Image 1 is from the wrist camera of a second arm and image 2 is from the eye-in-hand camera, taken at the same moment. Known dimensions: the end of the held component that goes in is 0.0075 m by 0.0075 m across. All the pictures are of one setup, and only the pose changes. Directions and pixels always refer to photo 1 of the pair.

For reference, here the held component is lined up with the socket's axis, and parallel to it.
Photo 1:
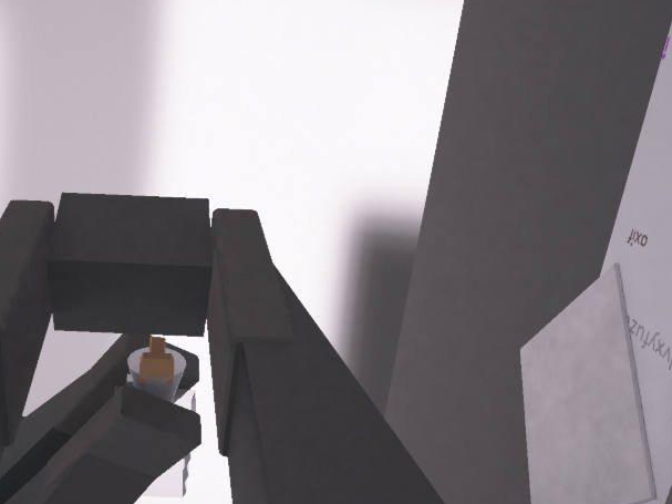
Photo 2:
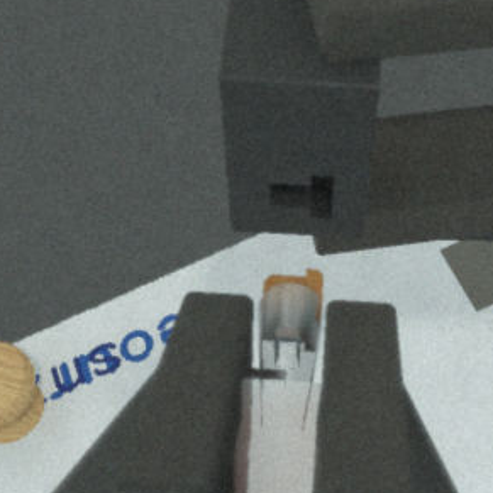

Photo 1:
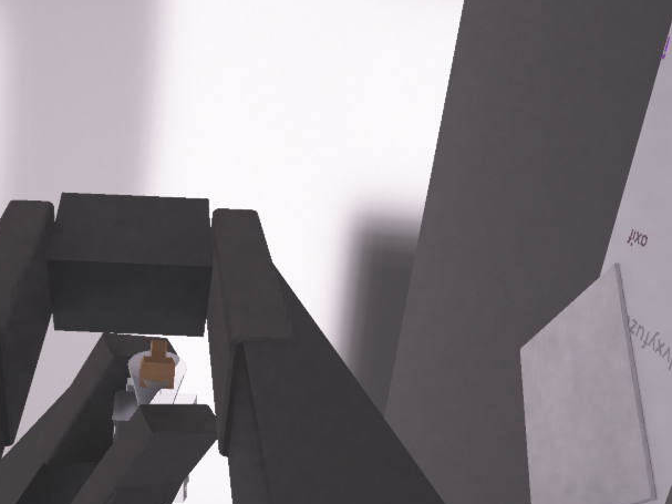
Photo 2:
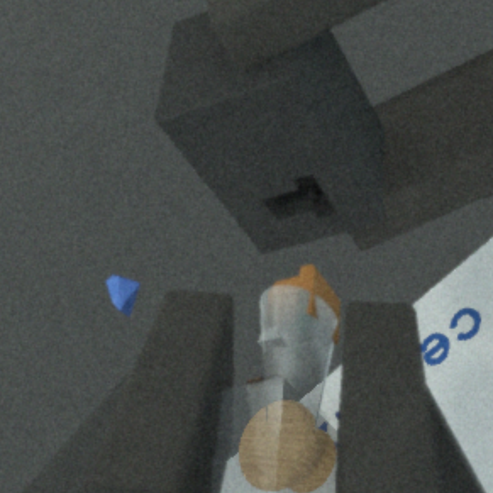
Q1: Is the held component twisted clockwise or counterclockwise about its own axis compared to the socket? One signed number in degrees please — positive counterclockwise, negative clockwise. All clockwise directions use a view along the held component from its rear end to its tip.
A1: 1
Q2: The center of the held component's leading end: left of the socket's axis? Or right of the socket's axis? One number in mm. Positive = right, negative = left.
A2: 0
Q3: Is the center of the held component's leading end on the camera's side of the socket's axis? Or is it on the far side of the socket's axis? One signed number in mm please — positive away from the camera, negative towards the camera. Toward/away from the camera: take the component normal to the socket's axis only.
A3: -2
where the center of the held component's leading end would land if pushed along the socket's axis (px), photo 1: (160, 306)
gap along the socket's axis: 14 mm
